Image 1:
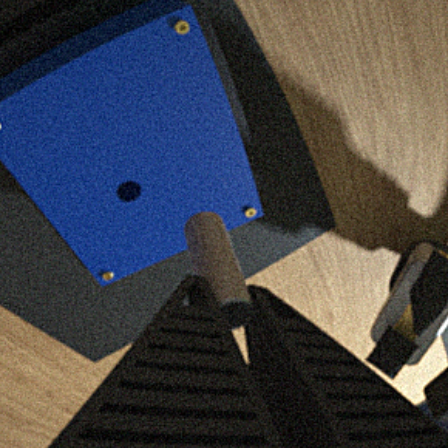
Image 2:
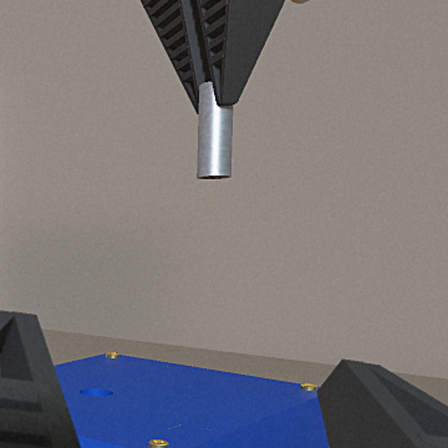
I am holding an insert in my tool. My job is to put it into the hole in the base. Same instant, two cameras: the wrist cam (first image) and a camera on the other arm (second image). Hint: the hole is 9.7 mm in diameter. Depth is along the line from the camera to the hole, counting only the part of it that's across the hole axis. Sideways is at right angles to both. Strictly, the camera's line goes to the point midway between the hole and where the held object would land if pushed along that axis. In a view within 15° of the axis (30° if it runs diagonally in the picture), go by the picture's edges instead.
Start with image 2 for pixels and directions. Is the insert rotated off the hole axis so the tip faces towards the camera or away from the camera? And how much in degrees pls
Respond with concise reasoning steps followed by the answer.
If it were straight, the insert would be seen about 90° from end-on
It's seen about 97° from end-on
Its back end leans 97 - 90 = 7° away from the camera, so its tip points towards the camera
Answer: 7 degrees towards

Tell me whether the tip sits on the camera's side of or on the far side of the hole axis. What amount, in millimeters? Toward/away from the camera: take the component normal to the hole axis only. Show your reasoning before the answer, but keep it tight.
Image 2: tip at [213, 177], hole at [96, 392]
Image 1: tip at [203, 228], hole at [128, 191]
Let g be the gap along the axis, d the offset away from image 2's camera, and s the offset to the right in image 2
s ≈ 29.2 mm
In image 2 it looks 62.7 mm out along the axis: 0.97 g + 0.23 d - 0.01 s = 62.7
In image 1 it looks 12.6 mm out along the axis: 0.59 g - 0.62 d - 0.52 s = 12.6
Solving: g = 61.7 mm, d = 13.9 mm
Answer: 13.9 mm to the far side

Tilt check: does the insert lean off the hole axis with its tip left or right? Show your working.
Tip at [213, 177]
10 mm back along its center line: [214, 141]
If it were straight, that would be at [216, 141]
The difference has a component of 1.3 px left
At about 3.74 px/mm, that's 1.3 / 3.74 = 0.3 mm
Its back end leans asin(0.3 / 10) = 2° that way, so its tip points right
Answer: Right

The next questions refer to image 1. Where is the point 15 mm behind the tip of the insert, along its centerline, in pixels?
[218, 274]

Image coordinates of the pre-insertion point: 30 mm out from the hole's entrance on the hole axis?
[145, 243]

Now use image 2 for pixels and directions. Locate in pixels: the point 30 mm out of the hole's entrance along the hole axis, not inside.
[100, 290]

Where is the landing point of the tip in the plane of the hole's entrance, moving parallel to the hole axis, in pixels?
[199, 388]

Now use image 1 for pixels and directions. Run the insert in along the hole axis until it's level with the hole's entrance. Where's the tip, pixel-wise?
[145, 113]
